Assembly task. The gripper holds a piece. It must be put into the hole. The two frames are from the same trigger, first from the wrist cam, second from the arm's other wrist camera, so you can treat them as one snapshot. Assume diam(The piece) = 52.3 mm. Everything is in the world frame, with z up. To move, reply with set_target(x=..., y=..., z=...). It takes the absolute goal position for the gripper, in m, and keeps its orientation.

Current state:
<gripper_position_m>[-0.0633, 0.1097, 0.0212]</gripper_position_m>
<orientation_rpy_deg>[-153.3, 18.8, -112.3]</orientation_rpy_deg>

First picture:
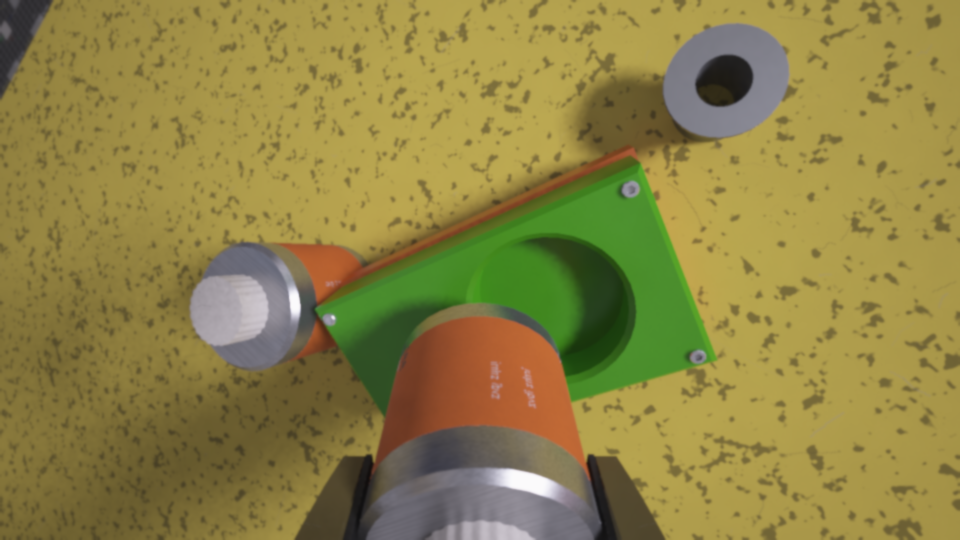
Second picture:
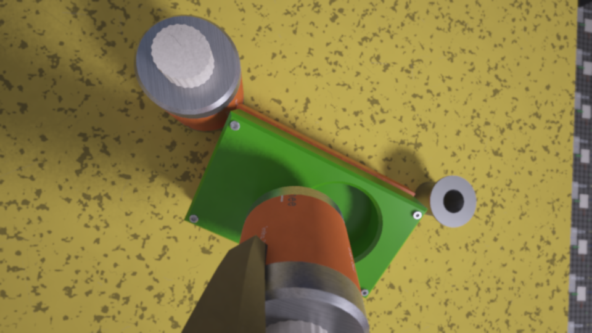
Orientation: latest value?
[-153.3, 18.8, -112.3]
